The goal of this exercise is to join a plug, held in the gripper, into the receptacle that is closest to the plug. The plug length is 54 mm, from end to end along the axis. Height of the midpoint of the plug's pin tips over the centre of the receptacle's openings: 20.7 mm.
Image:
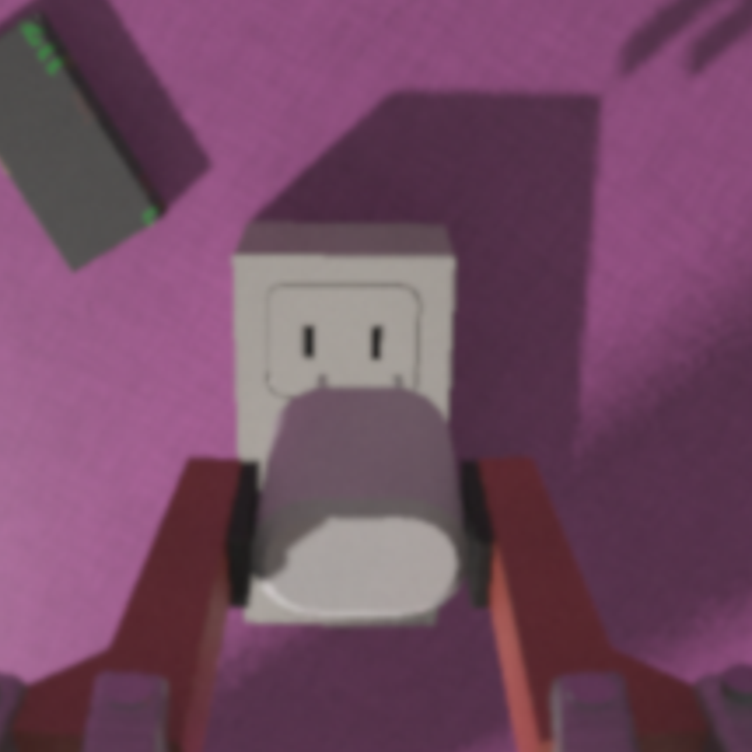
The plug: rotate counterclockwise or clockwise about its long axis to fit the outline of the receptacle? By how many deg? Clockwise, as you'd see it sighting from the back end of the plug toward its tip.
Clockwise, 1 deg
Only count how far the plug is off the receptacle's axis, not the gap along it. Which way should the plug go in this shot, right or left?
It should go left.
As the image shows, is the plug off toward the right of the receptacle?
Yes
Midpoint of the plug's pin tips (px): (360, 390)
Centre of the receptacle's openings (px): (342, 342)
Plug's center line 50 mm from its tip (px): (360, 547)
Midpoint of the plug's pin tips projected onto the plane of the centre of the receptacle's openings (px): (360, 346)
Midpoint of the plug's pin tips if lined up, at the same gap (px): (340, 386)
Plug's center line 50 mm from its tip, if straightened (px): (360, 547)
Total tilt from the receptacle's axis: 0 deg
